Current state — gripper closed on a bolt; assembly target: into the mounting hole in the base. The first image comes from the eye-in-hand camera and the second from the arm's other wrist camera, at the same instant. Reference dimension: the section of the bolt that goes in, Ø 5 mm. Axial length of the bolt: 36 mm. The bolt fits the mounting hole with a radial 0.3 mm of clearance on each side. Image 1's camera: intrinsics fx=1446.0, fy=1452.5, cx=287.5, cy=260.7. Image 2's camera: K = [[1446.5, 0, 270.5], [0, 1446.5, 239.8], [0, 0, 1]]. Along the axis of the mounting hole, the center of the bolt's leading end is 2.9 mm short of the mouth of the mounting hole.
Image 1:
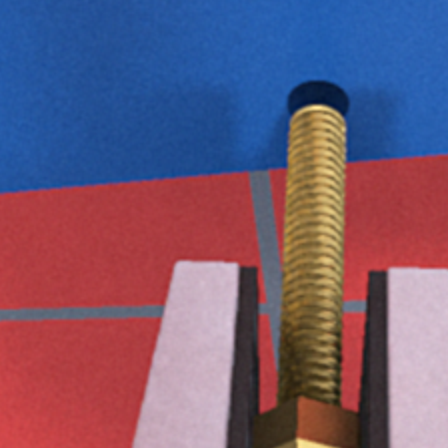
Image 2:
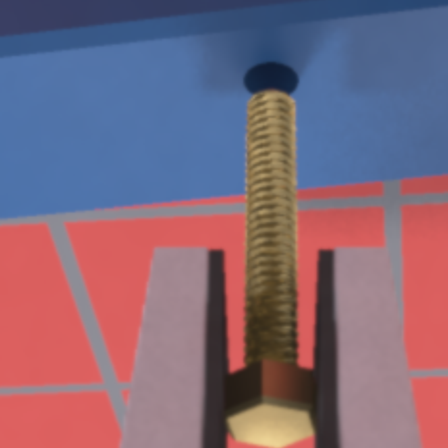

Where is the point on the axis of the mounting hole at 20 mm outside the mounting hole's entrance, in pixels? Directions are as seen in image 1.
(313, 276)

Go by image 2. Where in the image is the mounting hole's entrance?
(271, 81)

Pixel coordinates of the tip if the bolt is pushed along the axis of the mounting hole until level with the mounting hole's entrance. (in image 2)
(271, 83)

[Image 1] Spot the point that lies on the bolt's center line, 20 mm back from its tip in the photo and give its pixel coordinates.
(312, 302)

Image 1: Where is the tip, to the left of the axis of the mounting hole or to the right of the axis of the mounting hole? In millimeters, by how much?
0.0 mm

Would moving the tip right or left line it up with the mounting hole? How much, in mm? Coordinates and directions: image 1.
0.0 mm

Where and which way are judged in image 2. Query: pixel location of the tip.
(271, 104)

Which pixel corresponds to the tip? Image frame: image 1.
(317, 123)

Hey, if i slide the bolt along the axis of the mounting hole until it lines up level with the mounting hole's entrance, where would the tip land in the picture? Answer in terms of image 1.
(318, 101)

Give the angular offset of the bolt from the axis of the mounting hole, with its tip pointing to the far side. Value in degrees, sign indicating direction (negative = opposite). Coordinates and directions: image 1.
0

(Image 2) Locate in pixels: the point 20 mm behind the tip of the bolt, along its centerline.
(271, 269)

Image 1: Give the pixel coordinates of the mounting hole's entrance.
(318, 103)
